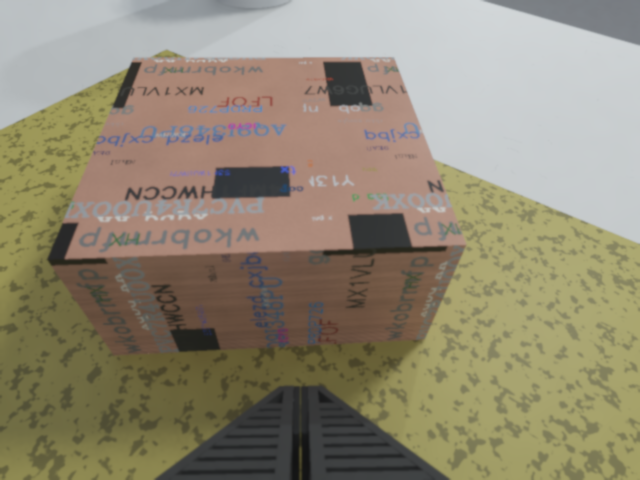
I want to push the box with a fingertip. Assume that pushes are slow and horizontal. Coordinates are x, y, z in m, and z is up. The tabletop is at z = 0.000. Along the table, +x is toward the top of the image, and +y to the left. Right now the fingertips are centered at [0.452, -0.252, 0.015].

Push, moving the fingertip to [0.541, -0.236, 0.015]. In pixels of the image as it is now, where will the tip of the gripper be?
[271, 212]

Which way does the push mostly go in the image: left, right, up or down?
up

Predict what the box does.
It slides along with almost no turn.
